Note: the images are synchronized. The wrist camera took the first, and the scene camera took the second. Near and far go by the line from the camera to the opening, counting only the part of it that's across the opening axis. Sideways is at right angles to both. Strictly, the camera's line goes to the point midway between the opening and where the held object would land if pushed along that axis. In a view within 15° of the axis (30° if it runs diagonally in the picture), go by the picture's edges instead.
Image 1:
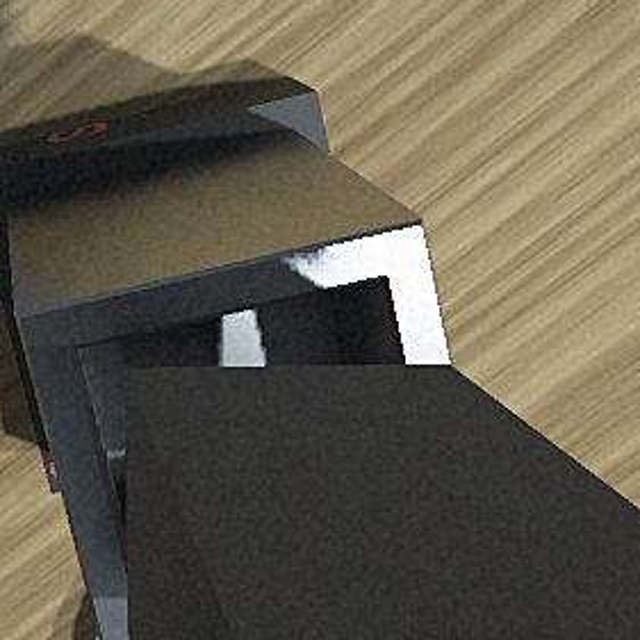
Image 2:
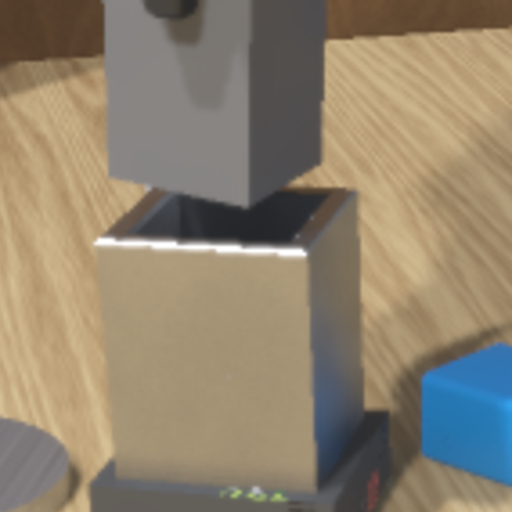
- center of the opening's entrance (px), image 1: (260, 457)
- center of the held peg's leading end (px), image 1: (286, 520)
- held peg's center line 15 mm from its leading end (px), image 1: (344, 618)
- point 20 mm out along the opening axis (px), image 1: (327, 589)
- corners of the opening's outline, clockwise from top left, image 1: (78, 352), (381, 283), (440, 562), (146, 622)
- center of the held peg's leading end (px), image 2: (216, 170)
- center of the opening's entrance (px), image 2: (230, 213)
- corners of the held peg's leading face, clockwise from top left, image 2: (107, 177), (187, 136), (321, 164), (247, 207)
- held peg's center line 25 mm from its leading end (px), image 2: (216, 19)
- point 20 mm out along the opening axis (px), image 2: (223, 94)
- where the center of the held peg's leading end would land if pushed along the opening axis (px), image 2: (219, 212)
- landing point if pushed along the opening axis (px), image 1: (265, 478)
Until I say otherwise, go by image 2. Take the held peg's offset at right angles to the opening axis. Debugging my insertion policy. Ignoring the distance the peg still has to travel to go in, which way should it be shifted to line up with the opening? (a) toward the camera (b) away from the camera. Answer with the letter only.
a
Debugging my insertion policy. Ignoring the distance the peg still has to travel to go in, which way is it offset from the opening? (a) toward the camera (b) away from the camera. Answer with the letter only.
b
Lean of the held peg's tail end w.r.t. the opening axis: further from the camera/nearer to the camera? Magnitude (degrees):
nearer, 3 degrees
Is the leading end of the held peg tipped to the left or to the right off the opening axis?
left
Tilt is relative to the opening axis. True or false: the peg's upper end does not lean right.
false
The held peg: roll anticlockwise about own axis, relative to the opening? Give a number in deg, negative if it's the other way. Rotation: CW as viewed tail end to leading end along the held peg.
-13
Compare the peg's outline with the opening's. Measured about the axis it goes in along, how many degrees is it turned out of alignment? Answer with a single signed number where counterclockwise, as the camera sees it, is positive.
-13 degrees
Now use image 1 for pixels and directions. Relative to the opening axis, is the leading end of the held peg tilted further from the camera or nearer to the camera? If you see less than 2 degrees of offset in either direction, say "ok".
further
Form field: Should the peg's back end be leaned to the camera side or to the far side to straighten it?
The back end should be leaned 4° to the far side.
